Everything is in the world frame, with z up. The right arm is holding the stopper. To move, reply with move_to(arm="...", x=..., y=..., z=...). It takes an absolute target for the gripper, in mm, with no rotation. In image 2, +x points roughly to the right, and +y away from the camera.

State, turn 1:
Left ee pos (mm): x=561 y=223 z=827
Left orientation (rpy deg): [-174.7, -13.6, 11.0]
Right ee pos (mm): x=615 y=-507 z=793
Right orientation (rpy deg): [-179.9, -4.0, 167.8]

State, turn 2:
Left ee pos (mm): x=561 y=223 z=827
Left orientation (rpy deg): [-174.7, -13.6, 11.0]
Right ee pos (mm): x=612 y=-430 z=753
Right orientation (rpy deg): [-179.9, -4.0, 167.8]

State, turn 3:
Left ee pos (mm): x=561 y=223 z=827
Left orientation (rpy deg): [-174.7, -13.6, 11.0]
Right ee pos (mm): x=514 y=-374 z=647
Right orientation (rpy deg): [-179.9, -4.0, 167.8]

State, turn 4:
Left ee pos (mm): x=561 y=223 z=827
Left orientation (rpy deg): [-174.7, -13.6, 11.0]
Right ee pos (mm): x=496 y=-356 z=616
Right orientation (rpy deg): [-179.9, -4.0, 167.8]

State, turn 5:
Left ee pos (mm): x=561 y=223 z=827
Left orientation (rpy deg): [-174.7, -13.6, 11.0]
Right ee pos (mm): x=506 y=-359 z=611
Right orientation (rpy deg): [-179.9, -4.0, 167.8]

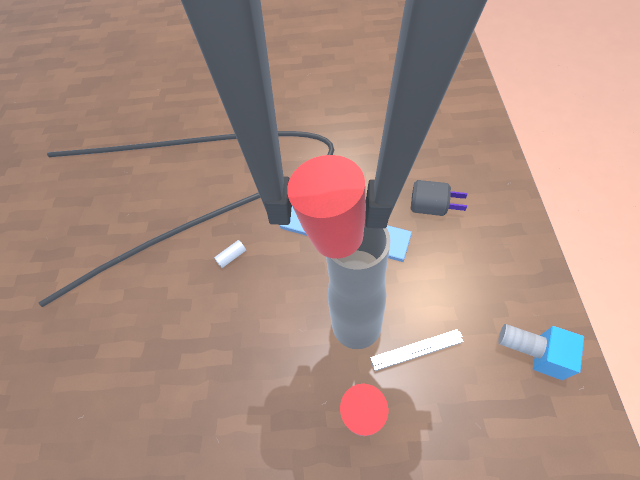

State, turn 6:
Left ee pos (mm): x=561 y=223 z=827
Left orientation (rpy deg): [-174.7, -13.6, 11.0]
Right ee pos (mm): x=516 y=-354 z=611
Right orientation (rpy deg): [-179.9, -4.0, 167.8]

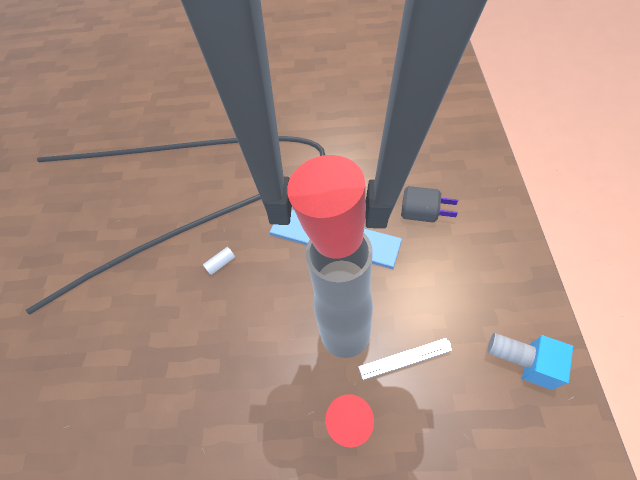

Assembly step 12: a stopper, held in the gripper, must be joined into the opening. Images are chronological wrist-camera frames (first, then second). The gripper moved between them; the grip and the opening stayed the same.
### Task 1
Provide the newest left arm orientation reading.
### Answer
[-174.7, -13.6, 11.0]
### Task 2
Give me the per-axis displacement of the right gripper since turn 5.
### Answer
x=10 y=5 z=0
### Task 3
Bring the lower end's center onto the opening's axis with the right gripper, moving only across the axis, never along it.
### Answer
move_to(arm="right", x=516, y=-354, z=611)
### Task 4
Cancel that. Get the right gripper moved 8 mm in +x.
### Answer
move_to(arm="right", x=524, y=-354, z=611)
